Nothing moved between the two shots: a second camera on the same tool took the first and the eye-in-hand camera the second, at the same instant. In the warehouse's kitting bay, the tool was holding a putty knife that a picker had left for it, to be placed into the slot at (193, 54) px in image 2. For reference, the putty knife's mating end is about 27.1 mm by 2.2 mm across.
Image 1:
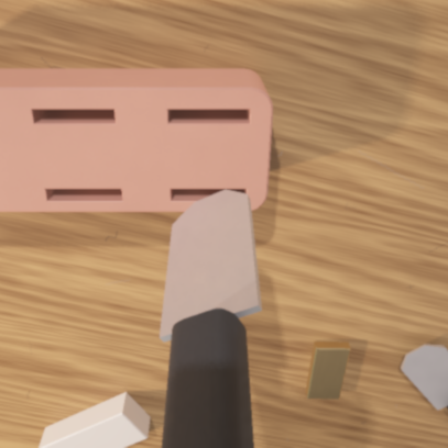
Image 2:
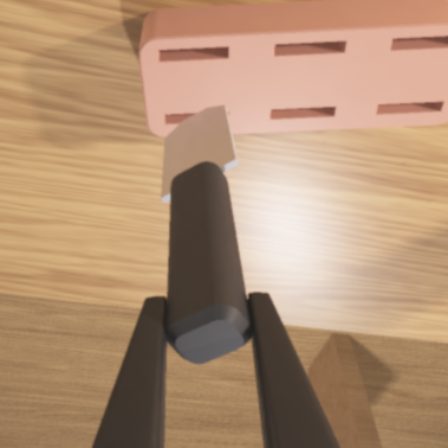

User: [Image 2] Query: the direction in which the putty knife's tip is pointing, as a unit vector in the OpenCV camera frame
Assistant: [-0.02, -0.49, 0.87]
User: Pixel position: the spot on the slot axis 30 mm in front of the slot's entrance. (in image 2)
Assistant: (194, 89)
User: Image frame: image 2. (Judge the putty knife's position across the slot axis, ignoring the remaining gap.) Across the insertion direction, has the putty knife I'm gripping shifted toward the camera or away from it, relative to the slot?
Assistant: It has shifted away from the camera.
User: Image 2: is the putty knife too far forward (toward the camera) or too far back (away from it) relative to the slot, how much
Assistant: too far back, 13.4 mm
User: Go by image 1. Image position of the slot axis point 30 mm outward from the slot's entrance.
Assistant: (209, 235)
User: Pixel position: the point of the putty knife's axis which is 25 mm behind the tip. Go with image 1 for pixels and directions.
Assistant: (210, 248)
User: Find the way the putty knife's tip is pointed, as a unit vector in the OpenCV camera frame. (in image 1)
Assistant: [0.01, -0.58, 0.81]
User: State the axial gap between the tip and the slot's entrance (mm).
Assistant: 27.4
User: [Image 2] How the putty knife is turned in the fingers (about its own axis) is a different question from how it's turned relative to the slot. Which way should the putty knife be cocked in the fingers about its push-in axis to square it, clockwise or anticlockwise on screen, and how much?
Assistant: clockwise, 28°
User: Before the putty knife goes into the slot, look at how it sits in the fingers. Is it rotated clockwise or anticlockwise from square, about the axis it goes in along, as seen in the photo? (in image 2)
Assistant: It's rotated anticlockwise from square.
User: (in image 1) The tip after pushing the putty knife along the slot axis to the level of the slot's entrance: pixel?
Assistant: (209, 164)
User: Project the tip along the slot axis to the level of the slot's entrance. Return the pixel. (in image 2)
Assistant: (193, 81)
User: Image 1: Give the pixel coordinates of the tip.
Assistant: (210, 197)
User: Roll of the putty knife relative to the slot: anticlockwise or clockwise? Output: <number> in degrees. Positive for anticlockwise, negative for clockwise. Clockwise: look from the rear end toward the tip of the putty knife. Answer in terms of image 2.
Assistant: 28
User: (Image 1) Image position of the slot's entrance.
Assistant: (208, 194)
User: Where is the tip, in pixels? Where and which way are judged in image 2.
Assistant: (195, 115)
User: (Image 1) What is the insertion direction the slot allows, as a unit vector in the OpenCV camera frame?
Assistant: [0.00, -0.44, 0.90]
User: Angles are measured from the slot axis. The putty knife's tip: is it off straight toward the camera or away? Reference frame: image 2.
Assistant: Away, by 10°.
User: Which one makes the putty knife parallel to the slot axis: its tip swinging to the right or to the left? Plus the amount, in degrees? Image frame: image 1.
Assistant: 1 deg left
